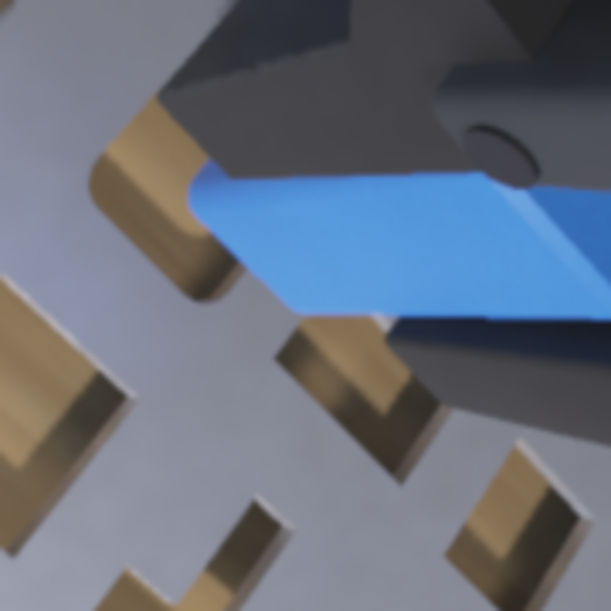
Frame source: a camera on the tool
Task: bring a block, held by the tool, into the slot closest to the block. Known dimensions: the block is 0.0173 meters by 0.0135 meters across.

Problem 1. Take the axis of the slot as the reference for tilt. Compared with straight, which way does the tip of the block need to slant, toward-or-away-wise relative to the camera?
Toward the camera
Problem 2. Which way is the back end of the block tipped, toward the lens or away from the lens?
Toward the lens
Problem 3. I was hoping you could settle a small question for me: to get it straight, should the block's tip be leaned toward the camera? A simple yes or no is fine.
Yes
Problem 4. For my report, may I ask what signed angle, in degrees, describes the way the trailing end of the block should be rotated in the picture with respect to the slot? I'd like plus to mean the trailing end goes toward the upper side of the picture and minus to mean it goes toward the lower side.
-3°
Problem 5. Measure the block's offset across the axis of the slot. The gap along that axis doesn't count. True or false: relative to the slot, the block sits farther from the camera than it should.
True
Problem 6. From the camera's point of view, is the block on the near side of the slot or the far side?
The far side.
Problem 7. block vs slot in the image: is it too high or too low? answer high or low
low
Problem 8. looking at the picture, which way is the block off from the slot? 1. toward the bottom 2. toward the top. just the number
1
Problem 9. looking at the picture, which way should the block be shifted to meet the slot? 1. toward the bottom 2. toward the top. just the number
2
